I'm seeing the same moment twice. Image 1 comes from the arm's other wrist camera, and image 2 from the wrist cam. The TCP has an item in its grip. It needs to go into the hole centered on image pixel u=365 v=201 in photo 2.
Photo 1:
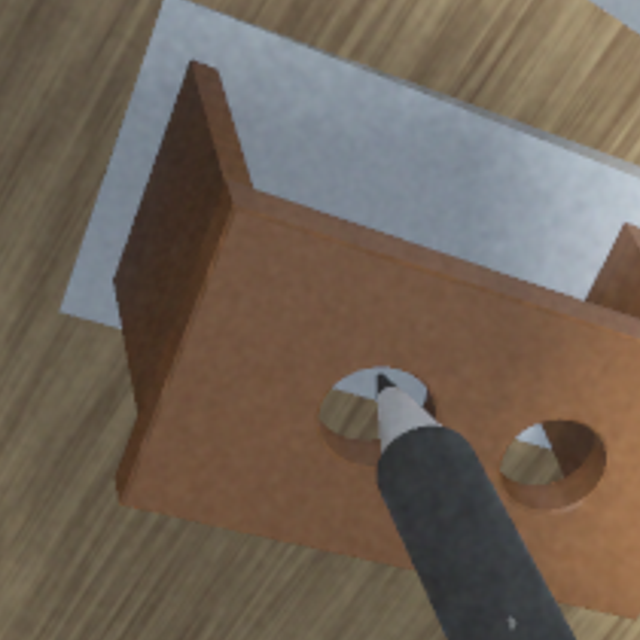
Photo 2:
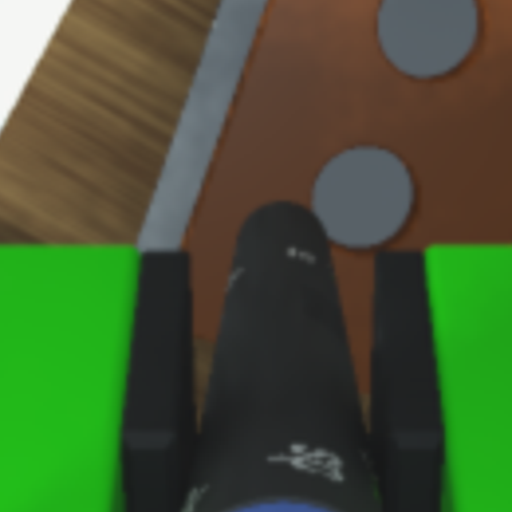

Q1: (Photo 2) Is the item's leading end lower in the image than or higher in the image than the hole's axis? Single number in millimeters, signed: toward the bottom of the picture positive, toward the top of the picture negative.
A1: 1
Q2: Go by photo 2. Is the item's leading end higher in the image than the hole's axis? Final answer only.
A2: No
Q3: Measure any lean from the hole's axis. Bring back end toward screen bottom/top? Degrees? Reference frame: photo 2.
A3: Toward screen bottom, 2°
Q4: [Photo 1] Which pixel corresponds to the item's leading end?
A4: [380, 377]
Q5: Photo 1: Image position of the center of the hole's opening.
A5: [378, 419]
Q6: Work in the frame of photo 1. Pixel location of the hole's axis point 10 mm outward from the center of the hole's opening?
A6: [397, 476]
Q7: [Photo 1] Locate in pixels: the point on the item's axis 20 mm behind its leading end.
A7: [433, 483]
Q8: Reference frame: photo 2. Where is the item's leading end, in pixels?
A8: [282, 226]
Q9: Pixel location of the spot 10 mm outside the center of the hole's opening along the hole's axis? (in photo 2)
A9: [378, 214]
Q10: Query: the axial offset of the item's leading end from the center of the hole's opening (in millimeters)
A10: 8
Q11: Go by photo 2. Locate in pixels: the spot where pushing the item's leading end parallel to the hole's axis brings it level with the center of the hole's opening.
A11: [276, 215]
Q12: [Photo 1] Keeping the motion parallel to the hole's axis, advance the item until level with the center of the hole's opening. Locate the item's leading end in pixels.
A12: [365, 334]
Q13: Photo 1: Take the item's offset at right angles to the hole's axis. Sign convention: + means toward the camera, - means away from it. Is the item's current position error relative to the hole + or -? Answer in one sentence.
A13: The error is +.
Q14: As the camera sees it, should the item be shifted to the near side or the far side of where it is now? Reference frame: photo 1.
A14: the far side
